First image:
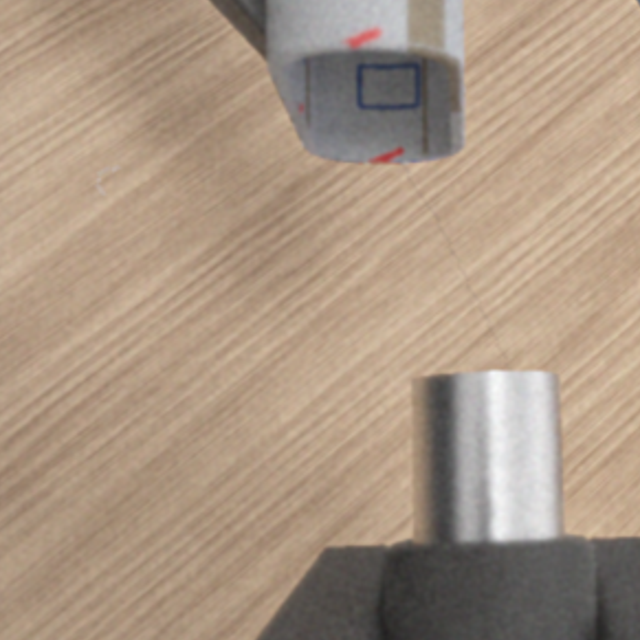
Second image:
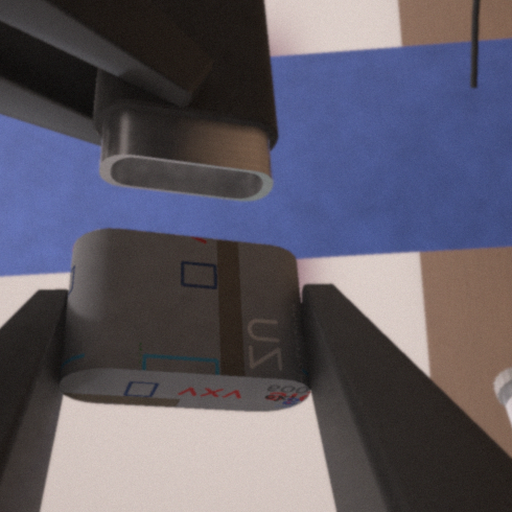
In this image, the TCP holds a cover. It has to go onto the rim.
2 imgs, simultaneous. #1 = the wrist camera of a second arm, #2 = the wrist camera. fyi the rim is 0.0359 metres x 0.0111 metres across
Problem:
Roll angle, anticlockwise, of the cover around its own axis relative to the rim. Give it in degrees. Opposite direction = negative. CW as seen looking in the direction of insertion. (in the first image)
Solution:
0
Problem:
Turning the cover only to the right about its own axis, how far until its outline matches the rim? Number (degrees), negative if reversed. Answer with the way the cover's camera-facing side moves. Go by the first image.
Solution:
0
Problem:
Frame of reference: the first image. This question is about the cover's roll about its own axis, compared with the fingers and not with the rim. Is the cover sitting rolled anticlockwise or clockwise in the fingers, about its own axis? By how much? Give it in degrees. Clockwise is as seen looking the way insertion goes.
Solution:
13° clockwise
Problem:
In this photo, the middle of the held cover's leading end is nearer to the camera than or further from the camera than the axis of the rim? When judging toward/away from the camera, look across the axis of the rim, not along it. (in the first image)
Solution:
nearer
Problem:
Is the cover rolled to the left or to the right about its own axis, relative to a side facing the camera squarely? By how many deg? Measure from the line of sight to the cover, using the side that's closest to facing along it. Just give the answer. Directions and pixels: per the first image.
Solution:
3° left
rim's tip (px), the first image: (484, 391)
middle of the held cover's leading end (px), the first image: (376, 114)
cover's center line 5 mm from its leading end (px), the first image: (375, 56)
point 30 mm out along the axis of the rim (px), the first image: (477, 43)
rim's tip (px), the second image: (187, 178)
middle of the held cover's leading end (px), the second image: (187, 257)
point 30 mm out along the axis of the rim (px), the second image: (188, 315)
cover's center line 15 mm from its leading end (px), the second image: (187, 337)
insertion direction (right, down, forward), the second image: [-0.05, -0.78, 0.62]
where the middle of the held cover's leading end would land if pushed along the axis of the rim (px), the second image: (186, 152)
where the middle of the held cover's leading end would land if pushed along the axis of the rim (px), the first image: (377, 392)
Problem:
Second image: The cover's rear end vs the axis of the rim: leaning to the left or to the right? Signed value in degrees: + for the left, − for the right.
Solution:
0
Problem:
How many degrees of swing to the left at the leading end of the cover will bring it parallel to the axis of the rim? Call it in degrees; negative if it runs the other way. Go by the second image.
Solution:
0
